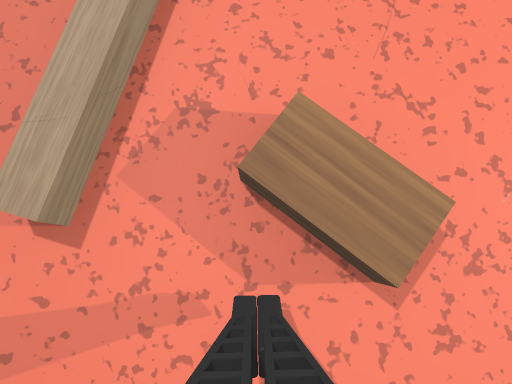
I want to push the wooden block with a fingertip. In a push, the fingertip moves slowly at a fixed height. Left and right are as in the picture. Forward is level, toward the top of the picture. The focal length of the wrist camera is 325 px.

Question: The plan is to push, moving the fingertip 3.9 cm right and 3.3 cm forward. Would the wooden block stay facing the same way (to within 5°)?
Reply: No.

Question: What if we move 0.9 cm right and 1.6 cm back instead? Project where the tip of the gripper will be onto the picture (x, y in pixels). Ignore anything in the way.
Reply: [279, 350]

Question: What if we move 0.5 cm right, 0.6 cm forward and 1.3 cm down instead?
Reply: [269, 286]

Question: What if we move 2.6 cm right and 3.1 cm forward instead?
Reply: [321, 226]

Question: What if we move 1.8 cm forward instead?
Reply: [256, 261]
